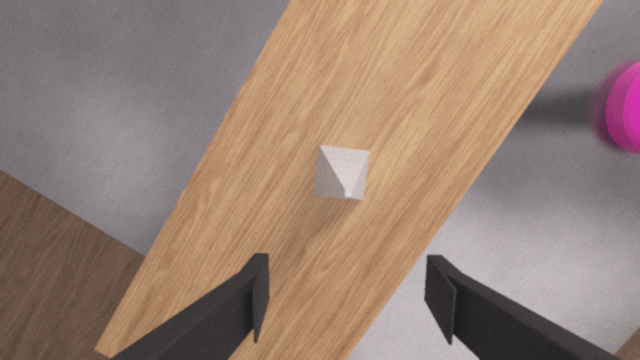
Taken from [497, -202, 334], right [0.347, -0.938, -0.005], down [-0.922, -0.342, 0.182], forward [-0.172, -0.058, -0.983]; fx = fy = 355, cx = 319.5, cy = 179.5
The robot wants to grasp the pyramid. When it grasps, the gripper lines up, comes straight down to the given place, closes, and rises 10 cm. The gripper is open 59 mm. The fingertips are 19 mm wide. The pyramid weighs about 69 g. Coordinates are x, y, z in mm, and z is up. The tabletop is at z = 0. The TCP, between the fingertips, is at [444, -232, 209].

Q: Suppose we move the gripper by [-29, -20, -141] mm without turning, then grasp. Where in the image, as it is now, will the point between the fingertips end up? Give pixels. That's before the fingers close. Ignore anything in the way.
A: [344, 236]

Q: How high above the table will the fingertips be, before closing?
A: 68 mm

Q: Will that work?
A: No.

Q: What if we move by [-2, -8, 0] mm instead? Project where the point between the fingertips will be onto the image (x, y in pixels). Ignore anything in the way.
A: [366, 288]
